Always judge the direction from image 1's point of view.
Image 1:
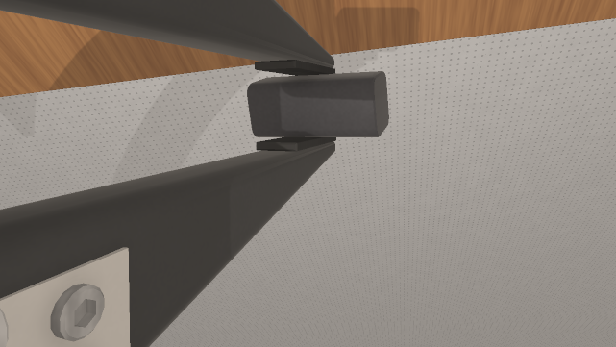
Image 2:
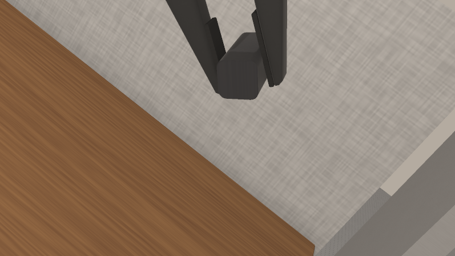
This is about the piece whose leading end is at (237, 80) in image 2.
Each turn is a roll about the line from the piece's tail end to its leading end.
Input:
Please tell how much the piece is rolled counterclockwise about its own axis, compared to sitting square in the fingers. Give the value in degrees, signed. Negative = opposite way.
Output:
13
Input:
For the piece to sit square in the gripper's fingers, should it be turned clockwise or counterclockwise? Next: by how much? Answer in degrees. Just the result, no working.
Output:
clockwise, 13°
